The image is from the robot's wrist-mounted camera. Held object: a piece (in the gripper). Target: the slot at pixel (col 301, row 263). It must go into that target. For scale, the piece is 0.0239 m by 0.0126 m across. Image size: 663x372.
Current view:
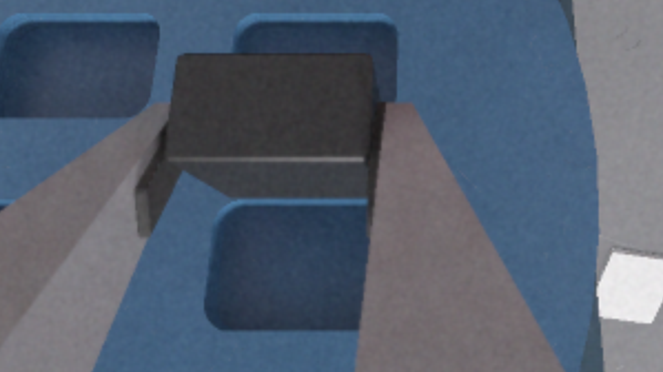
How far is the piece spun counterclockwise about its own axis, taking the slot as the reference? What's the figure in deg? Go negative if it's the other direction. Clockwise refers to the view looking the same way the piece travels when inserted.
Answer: 0
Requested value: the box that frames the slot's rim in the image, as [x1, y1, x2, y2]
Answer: [200, 200, 395, 331]
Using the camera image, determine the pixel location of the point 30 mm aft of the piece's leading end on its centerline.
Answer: (277, 115)
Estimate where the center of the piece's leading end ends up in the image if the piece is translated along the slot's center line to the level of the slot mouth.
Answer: (321, 174)
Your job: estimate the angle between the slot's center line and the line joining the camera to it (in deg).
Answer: 8°
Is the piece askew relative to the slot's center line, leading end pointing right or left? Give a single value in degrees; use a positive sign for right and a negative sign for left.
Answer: 0
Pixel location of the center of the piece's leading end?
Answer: (308, 155)
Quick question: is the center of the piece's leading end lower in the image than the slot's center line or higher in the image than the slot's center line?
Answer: higher
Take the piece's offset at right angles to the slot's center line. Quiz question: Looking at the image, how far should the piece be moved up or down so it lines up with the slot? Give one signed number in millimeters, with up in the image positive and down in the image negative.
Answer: -14.4 mm
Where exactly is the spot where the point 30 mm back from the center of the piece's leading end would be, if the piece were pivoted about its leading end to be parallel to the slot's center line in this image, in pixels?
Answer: (277, 115)
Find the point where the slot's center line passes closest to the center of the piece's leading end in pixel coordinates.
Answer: (284, 257)
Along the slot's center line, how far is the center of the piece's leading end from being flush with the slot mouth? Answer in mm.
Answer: Can't tell exactly from nearly end-on: roughly 11 to 27 mm. A look from the side would help.
